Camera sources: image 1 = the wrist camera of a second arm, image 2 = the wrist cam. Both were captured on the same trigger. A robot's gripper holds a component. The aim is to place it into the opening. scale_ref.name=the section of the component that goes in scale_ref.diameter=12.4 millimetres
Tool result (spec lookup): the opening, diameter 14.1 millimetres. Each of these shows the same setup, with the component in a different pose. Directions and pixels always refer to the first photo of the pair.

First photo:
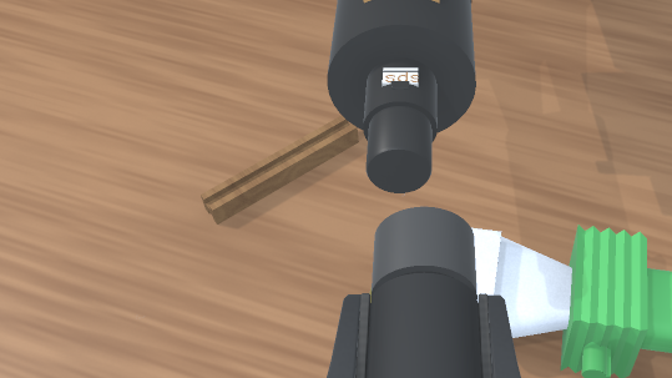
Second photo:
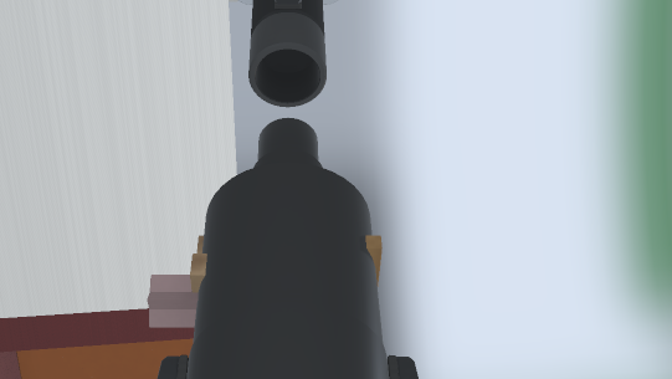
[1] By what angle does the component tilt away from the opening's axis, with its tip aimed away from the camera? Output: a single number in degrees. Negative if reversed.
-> 0

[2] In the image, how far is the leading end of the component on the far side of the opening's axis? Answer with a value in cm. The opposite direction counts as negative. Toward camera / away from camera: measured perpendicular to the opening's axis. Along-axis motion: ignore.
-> 0.00

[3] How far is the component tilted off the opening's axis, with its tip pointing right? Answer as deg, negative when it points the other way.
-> 0

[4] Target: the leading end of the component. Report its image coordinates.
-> (398, 171)

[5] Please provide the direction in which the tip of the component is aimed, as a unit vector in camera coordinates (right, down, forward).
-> [-0.01, 0.70, -0.72]

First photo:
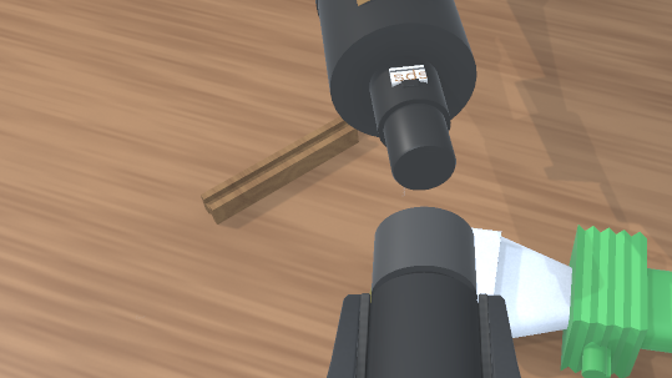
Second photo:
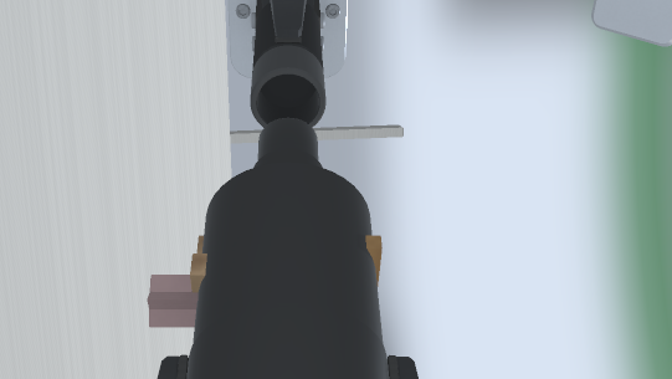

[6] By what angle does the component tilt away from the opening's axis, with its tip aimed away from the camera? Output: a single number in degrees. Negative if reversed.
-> 0

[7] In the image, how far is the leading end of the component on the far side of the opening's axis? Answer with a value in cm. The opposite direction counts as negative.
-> 0.00

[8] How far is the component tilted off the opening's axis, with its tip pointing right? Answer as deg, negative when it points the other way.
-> 10

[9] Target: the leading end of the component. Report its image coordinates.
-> (424, 168)

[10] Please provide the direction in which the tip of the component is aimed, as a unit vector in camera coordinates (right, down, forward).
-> [0.17, 0.68, -0.71]

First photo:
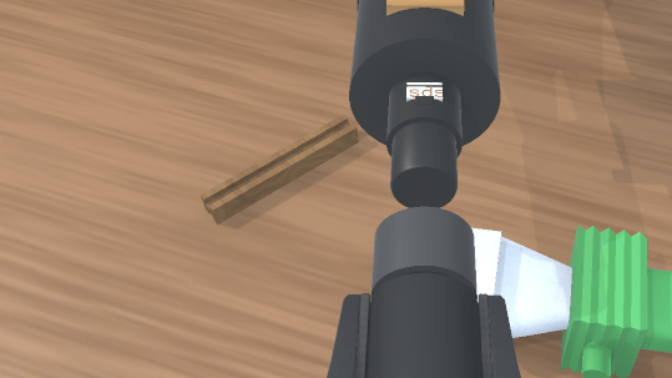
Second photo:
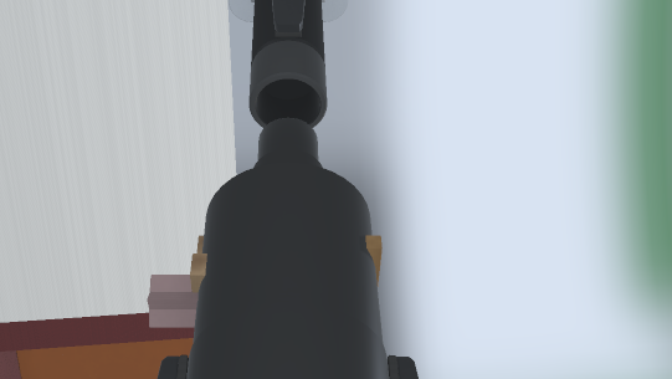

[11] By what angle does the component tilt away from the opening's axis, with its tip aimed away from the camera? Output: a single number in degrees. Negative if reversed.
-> 0

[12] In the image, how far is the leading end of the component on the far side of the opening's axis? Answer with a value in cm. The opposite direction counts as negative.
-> 0.00

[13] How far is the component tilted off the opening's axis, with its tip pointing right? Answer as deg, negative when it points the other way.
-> 0

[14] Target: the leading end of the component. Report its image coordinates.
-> (423, 189)

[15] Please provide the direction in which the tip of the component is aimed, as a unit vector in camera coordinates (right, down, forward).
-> [-0.01, 0.69, -0.72]

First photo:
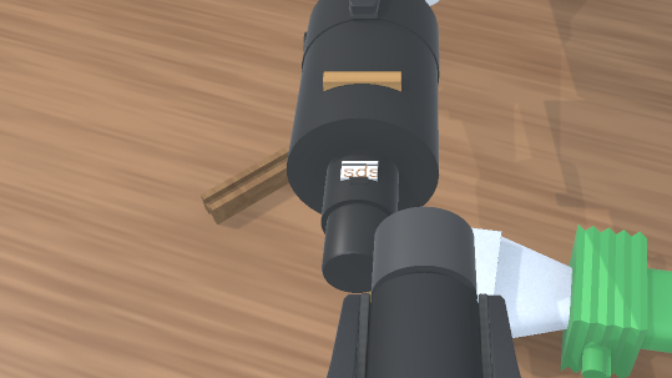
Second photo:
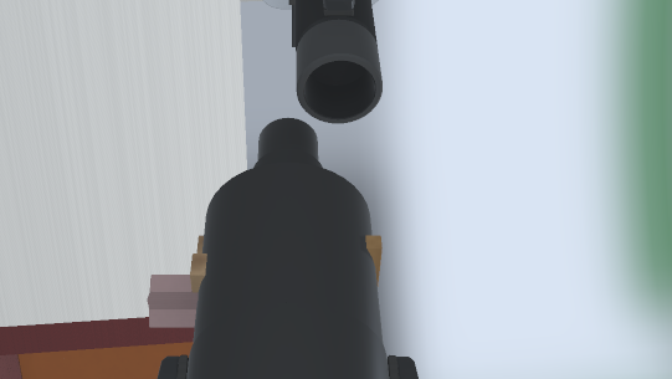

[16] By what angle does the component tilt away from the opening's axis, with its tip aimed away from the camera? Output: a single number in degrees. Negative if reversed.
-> 0

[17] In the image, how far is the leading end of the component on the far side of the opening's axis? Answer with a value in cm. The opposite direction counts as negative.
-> 1.09

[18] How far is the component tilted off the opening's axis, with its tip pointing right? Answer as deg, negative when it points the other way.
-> 0

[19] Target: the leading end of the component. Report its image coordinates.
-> (355, 273)

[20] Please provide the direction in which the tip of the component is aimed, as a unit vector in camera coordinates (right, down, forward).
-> [-0.01, 0.70, -0.72]

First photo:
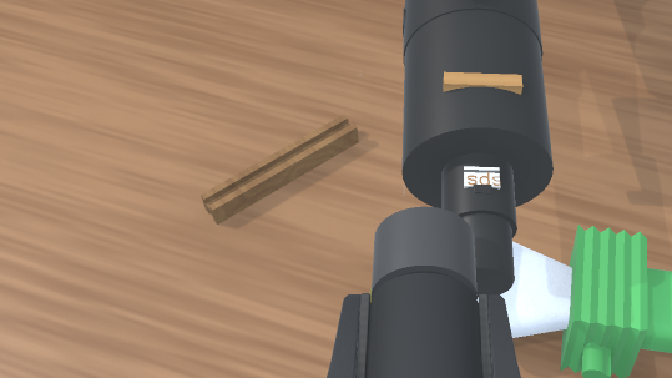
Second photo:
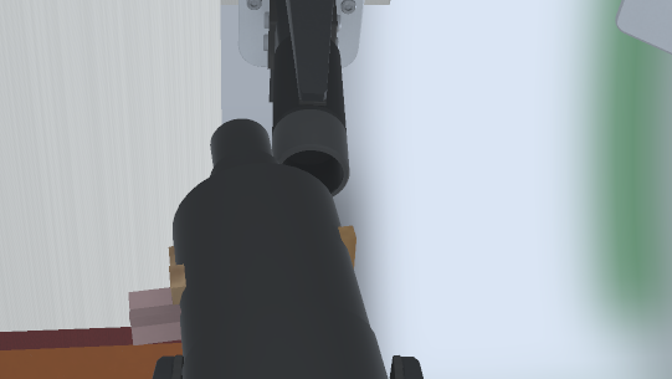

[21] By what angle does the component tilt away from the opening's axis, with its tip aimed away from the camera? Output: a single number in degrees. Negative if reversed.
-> 9

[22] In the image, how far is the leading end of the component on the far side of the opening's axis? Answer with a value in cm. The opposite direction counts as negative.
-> 1.61

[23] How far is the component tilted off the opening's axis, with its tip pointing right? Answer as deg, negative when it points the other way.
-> 0

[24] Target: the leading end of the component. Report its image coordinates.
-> (481, 283)

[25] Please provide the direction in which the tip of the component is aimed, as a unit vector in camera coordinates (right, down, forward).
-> [-0.01, 0.80, -0.60]
